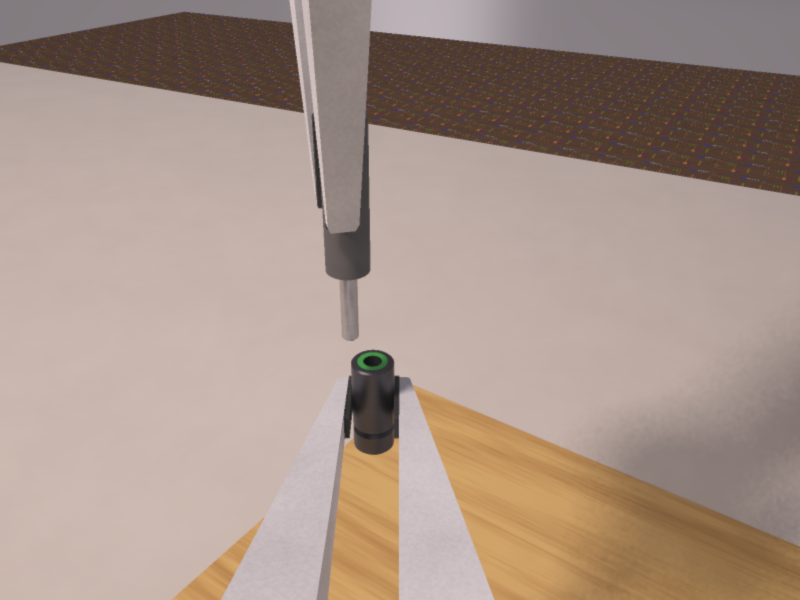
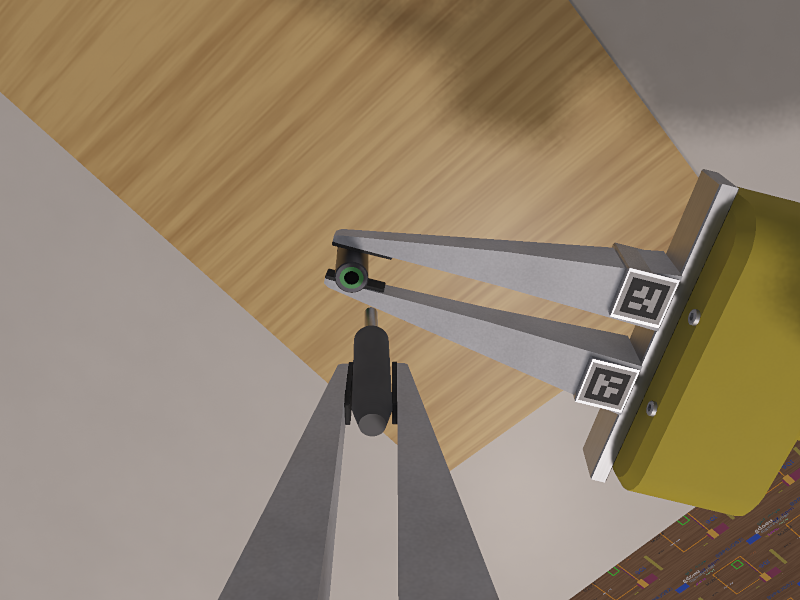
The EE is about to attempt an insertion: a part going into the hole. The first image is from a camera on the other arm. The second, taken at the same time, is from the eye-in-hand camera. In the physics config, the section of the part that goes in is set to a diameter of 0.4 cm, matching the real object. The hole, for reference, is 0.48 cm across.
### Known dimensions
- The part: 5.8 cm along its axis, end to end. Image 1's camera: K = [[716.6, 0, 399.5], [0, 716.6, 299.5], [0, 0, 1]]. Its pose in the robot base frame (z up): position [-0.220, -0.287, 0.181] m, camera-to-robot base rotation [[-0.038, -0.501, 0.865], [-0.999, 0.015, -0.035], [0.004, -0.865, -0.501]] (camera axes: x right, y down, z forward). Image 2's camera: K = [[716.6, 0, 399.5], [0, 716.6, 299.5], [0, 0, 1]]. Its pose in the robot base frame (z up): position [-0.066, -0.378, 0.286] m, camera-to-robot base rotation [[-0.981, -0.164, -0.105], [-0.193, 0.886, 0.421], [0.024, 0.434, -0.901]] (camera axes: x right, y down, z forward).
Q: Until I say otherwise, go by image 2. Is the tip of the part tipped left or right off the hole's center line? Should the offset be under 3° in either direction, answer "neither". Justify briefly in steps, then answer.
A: Tip at [370, 312]
50 mm back along its center line: [372, 405]
If it were straight, that would be at [371, 405]
The difference has a component of 0.6 px right
At about 4.14 px/mm, that's 0.6 / 4.14 = 0.1 mm
Its tail end leans asin(0.1 / 50) = 0° that way
So: neither
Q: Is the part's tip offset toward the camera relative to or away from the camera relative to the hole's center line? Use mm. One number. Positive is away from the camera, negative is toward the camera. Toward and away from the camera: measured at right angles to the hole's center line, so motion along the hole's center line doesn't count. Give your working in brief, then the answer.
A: Image 2: tip at [370, 312], hole at [351, 277]
Image 1: tip at [350, 337], hole at [372, 361]
Let g be the gap along the axis, d the offset away from image 2's camera, and s the offset to the right in image 2
s ≈ 6.2 mm
In image 2 it looks 10.1 mm out along the axis: 0.41 g + 0.91 d - 0.03 s = 10.1
In image 1 it looks 5.5 mm out along the axis: 0.81 g - 0.08 d - 0.58 s = 5.5
Solving: g = 11.8 mm, d = 6.0 mm
So: 6.0
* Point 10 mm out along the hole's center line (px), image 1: [371, 327]
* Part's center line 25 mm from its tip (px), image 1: [347, 240]
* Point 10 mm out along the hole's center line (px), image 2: [350, 291]
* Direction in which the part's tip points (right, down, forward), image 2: [-0.04, -0.43, 0.90]
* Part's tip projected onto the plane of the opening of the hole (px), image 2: [370, 295]
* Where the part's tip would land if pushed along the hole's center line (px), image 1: [352, 378]
